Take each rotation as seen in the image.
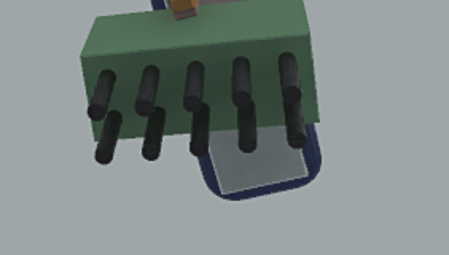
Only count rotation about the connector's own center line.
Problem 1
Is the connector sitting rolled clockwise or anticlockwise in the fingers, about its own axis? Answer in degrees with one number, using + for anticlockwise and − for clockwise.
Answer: -8
